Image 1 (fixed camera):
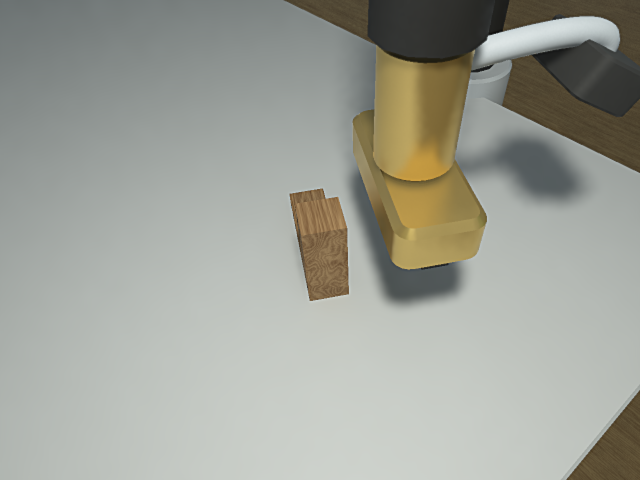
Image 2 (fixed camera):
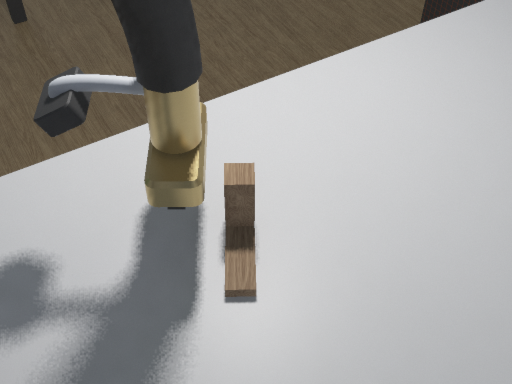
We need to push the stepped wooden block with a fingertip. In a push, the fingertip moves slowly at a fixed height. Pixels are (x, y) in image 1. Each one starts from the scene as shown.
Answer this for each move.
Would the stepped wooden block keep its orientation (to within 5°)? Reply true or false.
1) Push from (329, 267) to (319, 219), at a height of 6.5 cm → true
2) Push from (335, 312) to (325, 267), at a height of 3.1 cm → true
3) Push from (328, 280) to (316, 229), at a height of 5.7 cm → true
